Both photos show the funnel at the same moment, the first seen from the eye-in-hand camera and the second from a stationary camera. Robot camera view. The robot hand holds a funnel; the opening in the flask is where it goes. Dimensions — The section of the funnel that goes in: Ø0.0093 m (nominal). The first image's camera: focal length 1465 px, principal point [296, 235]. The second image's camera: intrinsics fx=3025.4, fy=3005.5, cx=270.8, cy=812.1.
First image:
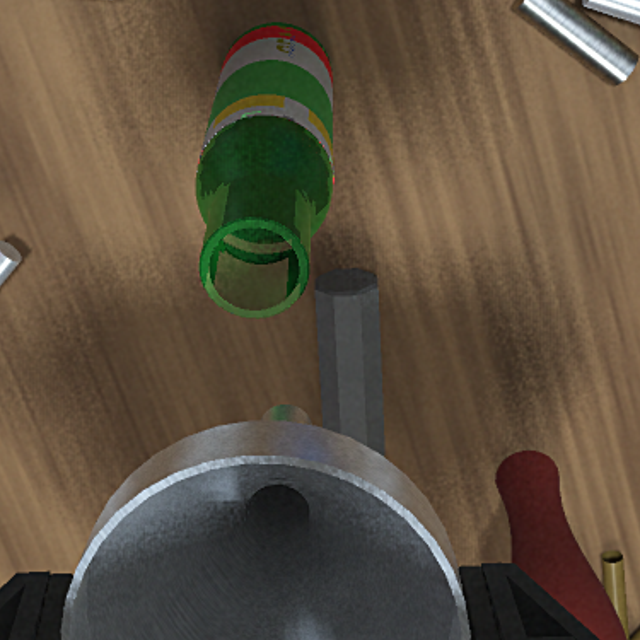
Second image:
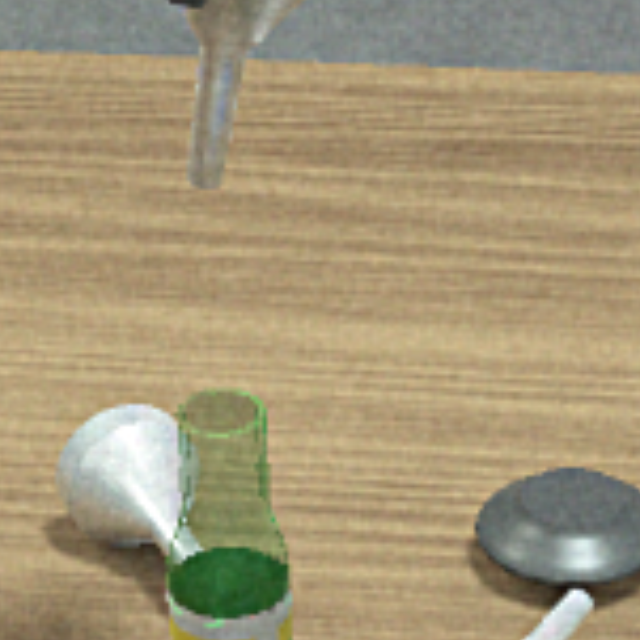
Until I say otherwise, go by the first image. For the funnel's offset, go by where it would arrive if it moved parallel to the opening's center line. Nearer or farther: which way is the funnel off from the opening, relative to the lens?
Nearer

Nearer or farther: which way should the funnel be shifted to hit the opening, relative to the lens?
Farther

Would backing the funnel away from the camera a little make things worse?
No

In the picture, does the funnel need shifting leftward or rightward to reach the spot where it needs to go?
It needs shifting leftward.

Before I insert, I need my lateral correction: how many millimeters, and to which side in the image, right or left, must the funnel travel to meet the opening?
7 mm, left

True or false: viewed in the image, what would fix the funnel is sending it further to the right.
False

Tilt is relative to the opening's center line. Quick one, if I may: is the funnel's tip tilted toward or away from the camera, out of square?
Away
